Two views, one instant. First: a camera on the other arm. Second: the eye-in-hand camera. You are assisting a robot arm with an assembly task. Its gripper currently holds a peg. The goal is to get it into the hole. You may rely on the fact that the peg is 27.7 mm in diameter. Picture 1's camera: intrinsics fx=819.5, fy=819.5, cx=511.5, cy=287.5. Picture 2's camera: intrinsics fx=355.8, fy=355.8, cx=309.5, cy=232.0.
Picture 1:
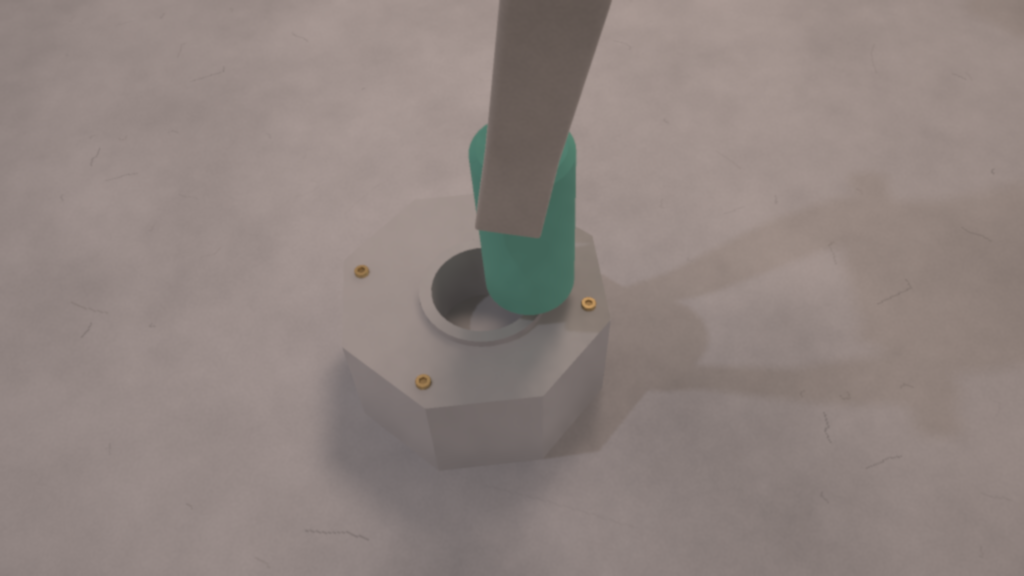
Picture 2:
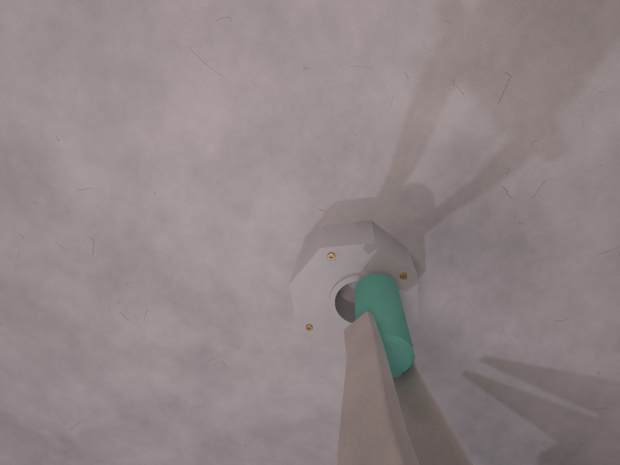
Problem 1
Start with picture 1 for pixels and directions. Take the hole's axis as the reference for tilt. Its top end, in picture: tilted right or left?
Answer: left

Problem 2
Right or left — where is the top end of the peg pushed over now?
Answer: It is pushed over to the left.

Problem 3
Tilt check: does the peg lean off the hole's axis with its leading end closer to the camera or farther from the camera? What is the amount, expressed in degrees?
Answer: 2° farther
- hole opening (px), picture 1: (483, 287)
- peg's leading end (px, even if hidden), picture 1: (530, 281)
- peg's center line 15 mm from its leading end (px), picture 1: (528, 252)
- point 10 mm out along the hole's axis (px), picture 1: (481, 268)
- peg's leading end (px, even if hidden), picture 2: (376, 290)
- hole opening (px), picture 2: (359, 303)
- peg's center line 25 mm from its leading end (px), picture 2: (379, 314)
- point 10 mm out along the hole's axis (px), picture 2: (360, 311)
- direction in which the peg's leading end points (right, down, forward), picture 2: [0.09, -0.41, 0.91]
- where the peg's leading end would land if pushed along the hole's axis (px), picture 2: (375, 288)
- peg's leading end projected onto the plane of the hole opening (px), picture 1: (530, 285)

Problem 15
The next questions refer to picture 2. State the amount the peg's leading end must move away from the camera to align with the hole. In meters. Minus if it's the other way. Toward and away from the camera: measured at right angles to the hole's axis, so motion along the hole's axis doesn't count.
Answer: 0.0099

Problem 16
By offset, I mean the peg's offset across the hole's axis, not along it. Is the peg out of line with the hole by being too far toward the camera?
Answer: Yes
